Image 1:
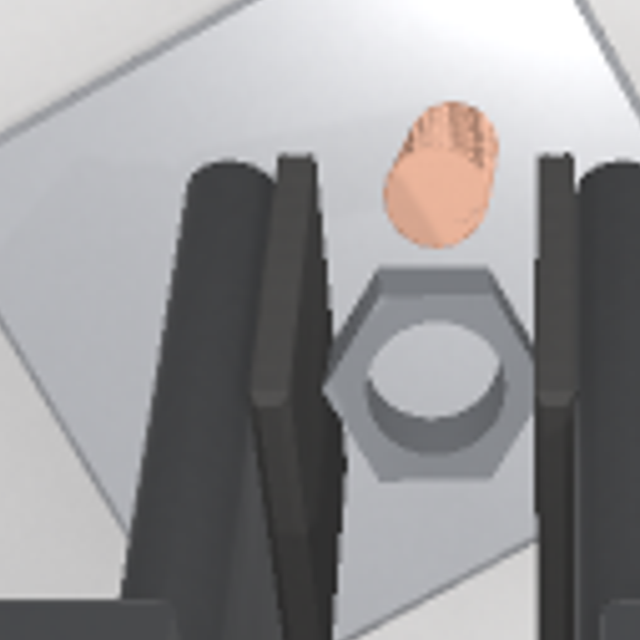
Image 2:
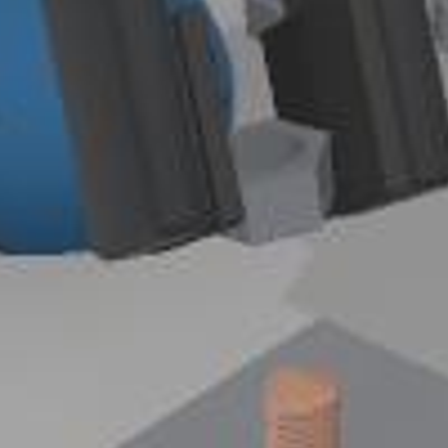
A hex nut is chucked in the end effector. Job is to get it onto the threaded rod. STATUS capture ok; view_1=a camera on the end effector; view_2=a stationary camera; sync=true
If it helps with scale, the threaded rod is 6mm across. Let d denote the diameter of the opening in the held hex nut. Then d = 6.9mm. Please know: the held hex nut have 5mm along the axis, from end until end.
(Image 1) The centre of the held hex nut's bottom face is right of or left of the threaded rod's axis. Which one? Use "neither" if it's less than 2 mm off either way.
neither
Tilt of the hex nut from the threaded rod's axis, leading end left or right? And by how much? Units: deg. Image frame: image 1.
4.9° left
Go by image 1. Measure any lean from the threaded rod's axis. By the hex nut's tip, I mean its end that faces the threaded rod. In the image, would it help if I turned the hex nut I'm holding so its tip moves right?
Yes
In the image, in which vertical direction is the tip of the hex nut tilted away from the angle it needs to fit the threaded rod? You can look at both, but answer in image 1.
Up
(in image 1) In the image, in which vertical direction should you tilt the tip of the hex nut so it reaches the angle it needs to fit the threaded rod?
Down
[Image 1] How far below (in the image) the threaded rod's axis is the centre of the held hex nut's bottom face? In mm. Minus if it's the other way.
6.2
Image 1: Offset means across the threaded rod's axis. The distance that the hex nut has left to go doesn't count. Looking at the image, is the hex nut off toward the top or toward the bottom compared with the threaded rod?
It's off toward the bottom of the image.
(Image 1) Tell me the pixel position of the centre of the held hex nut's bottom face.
[432, 354]
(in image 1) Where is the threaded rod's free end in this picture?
[435, 197]
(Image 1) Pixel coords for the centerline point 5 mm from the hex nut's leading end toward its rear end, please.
[435, 388]
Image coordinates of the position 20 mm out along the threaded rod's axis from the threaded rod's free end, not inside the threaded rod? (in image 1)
[412, 265]
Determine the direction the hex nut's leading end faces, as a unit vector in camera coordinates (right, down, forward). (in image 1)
[-0.09, -0.26, 0.96]
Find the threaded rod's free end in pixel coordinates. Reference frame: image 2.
[302, 385]
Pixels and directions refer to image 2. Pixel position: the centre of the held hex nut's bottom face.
[267, 212]
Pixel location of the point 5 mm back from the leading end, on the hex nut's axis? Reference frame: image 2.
[258, 152]
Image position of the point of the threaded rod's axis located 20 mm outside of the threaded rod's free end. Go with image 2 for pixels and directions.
[301, 155]
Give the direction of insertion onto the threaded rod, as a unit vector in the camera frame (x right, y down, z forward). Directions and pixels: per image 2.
[-0.03, 0.82, 0.57]
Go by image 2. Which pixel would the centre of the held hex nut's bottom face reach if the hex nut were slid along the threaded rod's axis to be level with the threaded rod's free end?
[269, 343]
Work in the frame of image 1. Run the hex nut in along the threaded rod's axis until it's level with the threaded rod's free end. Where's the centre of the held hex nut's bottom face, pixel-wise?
[444, 307]
